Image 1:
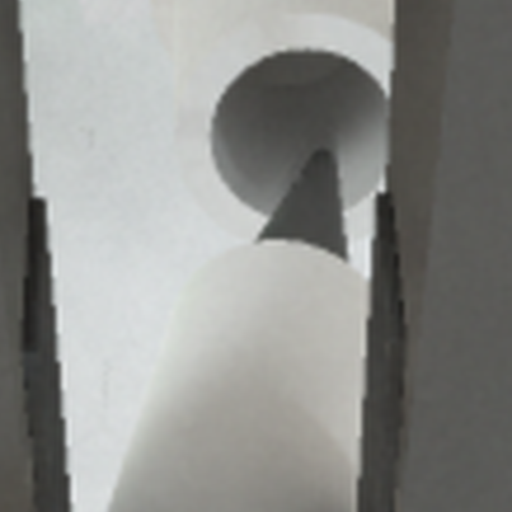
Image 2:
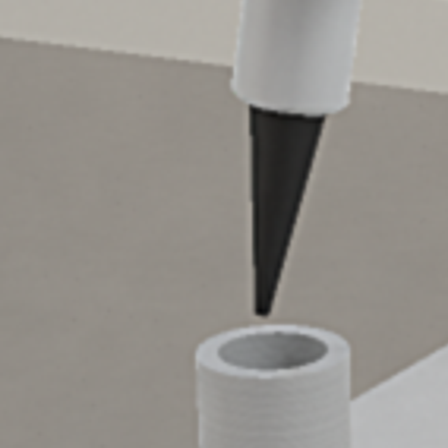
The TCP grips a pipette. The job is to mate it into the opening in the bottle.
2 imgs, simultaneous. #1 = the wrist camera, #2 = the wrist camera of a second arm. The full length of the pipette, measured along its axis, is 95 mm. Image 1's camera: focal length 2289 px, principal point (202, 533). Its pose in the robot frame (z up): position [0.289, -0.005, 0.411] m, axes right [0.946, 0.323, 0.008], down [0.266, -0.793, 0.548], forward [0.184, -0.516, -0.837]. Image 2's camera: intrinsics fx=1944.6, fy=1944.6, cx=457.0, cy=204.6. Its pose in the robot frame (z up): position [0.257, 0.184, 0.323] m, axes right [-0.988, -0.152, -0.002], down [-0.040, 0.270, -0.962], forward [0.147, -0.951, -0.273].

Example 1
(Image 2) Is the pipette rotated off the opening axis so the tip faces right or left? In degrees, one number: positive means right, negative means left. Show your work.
Tip at (262, 313)
30 mm back along its center line: (287, 115)
If it were straight, that would be at (255, 114)
The difference has a component of 31.4 px right
At about 7.06 px/mm, that's 31.4 / 7.06 = 4.4 mm
Its rear end leans asin(4.4 / 30) = 8° that way, so its tip points left
=> -8
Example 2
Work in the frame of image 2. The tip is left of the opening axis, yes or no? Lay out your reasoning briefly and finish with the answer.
Tip at (262, 313), opening at (273, 350)
Gap along the axis ≈ 5.9 mm
Pushed straight in, it lands at (263, 351)
Its miss has a component of 9.8 px left
Scale that way ≈ 6.83 px/mm
Offset = 9.8 / 6.83 = 1.4 mm
=> Yes
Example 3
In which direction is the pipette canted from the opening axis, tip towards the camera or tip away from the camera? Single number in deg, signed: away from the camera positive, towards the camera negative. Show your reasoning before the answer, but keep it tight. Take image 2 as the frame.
If it were straight, the pipette would be seen about 71° from end-on
It's seen about 72° from end-on
Its rear end leans 72 - 71 = 1° away from the camera, so its tip points towards the camera
=> -1
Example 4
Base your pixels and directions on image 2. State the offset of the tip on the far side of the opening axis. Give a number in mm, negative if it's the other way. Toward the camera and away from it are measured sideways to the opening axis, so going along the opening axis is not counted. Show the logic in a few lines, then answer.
Image 2: tip at (262, 313), opening at (273, 350)
Image 1: tip at (323, 161), opening at (303, 137)
Let g be the gap along the axis, d the offset away from image 2's camera, and s the offset to the right in image 2
s ≈ -1.4 mm
In image 2 it looks 5.4 mm out along the axis: 0.94 g + 0.34 d = 5.4
In image 1 it looks 2.2 mm out along the axis: 0.4 g + 0.9 d - 0.18 s = 2.2
Solving: g = 5.9 mm, d = -0.5 mm
=> -0.5
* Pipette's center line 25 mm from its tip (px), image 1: (292, 294)
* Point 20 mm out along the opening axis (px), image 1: (314, 237)
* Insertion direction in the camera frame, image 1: [-0.01, -0.55, 0.84]
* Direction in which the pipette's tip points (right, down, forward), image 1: [0.14, -0.54, 0.83]
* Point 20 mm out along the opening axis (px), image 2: (269, 220)
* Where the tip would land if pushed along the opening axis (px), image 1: (320, 133)
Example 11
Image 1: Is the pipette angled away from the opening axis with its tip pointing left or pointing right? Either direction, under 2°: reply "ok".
Right
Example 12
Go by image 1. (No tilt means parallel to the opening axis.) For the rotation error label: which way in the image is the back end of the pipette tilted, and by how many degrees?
Left, 8°
